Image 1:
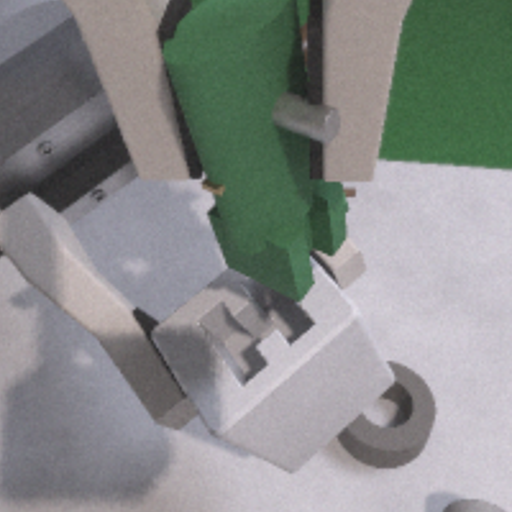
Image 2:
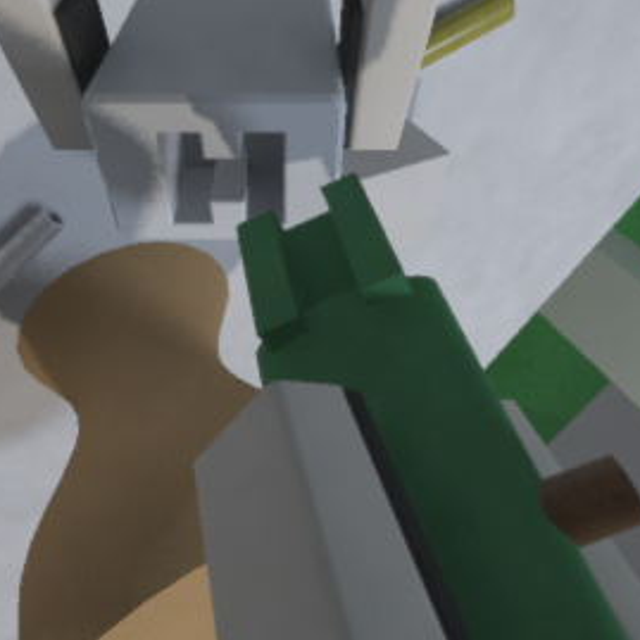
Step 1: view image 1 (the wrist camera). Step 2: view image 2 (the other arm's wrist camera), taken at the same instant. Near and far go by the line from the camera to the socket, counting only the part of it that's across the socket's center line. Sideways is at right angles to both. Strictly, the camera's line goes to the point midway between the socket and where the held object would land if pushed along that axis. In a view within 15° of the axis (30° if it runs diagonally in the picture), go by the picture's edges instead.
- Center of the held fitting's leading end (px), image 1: (288, 254)
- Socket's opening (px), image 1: (253, 321)
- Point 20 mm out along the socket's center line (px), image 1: (220, 287)
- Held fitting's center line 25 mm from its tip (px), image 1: (270, 177)
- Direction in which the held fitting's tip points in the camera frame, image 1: [0.08, 0.65, 0.76]
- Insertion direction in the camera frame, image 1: [0.24, 0.52, 0.82]
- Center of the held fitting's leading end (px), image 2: (316, 234)
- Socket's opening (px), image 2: (224, 181)
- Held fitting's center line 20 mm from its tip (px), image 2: (353, 344)
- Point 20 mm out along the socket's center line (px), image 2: (211, 271)
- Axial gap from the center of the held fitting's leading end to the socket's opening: 1.28 cm
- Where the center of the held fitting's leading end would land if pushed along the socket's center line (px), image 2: (313, 180)
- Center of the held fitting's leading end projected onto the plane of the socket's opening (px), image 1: (304, 278)
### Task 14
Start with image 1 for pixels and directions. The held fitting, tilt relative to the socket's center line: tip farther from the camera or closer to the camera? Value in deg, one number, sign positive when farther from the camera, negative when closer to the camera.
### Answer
-1
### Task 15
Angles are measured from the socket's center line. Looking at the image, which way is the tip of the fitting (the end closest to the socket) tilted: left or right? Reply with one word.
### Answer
left
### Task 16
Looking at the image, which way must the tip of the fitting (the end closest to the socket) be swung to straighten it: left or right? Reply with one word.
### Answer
right
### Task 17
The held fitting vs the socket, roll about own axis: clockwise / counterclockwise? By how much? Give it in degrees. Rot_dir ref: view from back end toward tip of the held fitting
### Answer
22° counterclockwise
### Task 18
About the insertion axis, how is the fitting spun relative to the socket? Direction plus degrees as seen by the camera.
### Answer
CCW 22°
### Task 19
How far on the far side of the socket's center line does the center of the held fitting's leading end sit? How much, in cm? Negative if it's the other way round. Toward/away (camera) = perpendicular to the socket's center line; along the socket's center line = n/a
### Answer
0.03
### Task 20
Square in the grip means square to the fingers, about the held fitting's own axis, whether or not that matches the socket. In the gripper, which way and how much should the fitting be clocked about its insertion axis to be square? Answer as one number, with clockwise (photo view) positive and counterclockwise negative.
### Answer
-31°
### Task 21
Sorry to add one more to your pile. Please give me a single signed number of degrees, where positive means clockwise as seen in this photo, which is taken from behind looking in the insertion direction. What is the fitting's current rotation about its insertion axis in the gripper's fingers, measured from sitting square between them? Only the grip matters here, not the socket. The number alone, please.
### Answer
31
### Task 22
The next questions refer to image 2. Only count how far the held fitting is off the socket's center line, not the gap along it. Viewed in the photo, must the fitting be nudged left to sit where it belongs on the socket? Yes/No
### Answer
Yes
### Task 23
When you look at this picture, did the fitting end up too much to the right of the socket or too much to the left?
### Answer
right
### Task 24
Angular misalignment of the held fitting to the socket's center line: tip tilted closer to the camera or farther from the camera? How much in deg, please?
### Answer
1° farther
